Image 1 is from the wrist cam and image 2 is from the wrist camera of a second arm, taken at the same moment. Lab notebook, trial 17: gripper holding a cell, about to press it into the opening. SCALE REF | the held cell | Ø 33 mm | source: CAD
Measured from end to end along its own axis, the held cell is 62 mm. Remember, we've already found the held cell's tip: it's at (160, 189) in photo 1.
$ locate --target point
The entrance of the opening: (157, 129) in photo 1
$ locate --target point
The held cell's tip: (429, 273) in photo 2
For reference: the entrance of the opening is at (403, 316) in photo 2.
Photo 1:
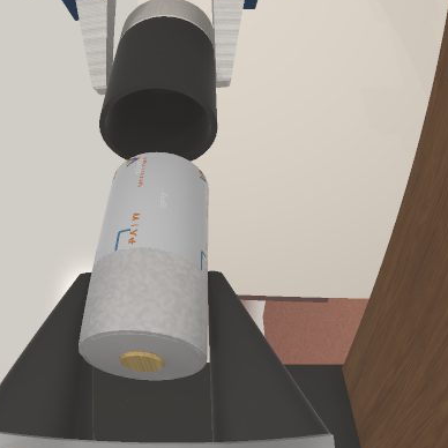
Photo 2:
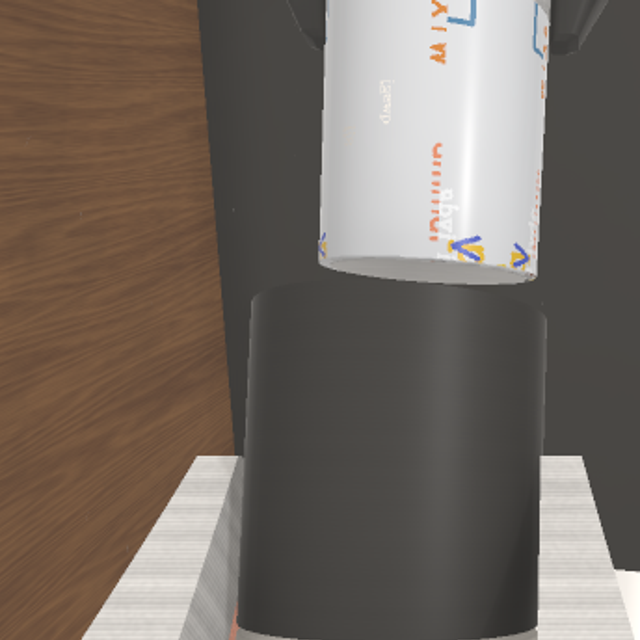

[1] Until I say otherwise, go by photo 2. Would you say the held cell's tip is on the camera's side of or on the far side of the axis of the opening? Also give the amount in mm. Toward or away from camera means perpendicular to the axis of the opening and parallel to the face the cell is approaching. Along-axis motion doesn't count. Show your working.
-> Photo 2: tip at (429, 273), opening at (403, 316)
Photo 1: tip at (160, 189), opening at (157, 129)
Let g be the gap along the axis, d the offset away from photo 2's camera, and s the offset to the right in photo 2
s ≈ 3.4 mm
In photo 2 it looks 6.8 mm out along the axis: 0.98 g - 0.2 d = 6.8
In photo 1 it looks 20.0 mm out along the axis: 0.7 g + 0.67 d + 0.23 s = 20.0
Solving: g = 10.5 mm, d = 17.7 mm
=> 17.7 mm to the far side
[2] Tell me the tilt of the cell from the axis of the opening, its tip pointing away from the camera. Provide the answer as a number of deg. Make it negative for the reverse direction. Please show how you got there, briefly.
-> Tip at (429, 273)
30 mm back along its center line: (437, 71)
If it were straight, that would be at (436, 83)
The difference has a component of 14.2 px towards the camera
At about 3.09 px/mm, that's 14.2 / 3.09 = 4.6 mm
Its tail end leans asin(4.6 / 30) = 9° that way, so its tip points away from the camera
=> 9
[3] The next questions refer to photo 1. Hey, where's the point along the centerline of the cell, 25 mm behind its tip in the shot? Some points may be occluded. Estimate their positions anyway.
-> (153, 247)
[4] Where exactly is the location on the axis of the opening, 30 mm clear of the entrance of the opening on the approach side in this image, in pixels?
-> (151, 205)
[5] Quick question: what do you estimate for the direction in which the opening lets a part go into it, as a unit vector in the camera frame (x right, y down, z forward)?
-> [-0.05, -0.86, 0.51]
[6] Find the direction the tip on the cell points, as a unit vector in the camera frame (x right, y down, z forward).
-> [-0.02, -0.78, 0.63]
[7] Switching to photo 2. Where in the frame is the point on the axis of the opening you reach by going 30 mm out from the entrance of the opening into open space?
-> (411, 96)
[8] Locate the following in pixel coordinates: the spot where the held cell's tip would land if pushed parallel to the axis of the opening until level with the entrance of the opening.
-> (427, 341)
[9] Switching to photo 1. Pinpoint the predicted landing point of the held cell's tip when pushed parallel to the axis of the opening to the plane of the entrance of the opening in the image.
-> (161, 165)
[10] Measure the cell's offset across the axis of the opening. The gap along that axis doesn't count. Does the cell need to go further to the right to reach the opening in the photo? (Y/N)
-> N
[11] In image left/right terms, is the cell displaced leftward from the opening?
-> No
